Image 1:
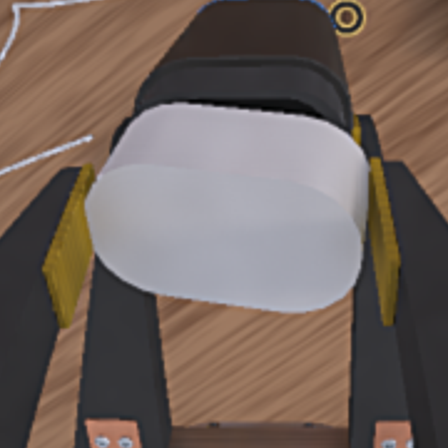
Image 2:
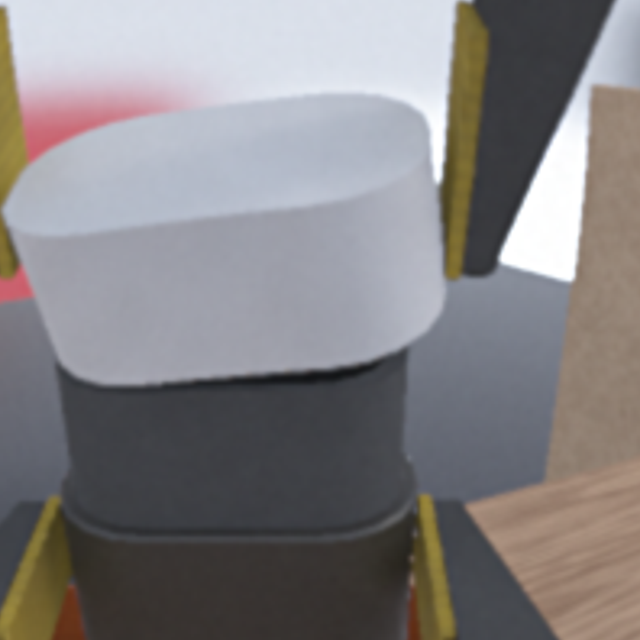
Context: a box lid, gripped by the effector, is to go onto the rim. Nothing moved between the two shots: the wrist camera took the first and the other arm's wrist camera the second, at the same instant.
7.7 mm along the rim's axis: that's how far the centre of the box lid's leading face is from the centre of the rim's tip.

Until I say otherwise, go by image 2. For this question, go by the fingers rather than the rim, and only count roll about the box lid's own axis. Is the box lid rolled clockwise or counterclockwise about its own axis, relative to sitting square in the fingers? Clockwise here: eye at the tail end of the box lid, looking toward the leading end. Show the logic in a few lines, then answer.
Across its leading end, its midline runs from [61, 324] to [445, 286]
Square in the fingers, that would run from [58, 329] to [444, 280]
So it's rolled about 3° clockwise
=> clockwise
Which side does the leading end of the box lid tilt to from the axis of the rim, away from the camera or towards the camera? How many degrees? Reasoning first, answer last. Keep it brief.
If it were straight, the box lid would be seen about 68° from end-on
It's seen about 57° from end-on
Its tail end leans 68 - 57 = 11° towards the camera, so its leading end points away from the camera
=> 11° away
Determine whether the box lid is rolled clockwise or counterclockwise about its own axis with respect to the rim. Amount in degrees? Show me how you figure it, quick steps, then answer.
Across its leading end, its midline runs from [61, 324] to [445, 286]
Matched to the rim, that would run from [58, 331] to [443, 278]
So it's rolled about 4° clockwise
=> 4° clockwise
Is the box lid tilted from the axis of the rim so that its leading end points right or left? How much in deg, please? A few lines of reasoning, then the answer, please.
Leading end at [245, 302]
20 mm back along its center line: [216, 178]
If it were straight, that would be at [240, 165]
The difference has a component of 24.5 px left
At about 7.7 px/mm, that's 24.5 / 7.7 = 3.2 mm
Its tail end leans asin(3.2 / 20) = 9° that way, so its leading end points right
=> 9° right
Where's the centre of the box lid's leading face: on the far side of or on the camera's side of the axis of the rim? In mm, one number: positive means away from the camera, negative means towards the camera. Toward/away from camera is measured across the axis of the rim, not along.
-2.6
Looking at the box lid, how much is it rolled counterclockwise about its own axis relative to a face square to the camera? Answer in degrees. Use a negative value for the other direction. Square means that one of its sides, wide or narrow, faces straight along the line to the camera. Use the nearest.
-14
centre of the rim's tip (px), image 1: [234, 152]
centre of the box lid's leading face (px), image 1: [243, 174]
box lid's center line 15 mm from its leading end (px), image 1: [228, 216]
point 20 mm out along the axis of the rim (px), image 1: [226, 186]
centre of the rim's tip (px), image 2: [231, 345]
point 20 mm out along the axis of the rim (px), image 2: [225, 214]
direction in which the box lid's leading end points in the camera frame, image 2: [0.14, 0.65, 0.75]
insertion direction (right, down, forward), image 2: [0.00, 0.80, 0.60]
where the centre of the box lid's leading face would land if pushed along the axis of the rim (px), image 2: [247, 352]
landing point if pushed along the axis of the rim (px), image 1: [245, 162]
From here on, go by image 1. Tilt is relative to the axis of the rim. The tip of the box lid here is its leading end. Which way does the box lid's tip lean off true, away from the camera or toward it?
Toward
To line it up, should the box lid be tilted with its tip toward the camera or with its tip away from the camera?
Tilt it 14° with its tip away from the camera.
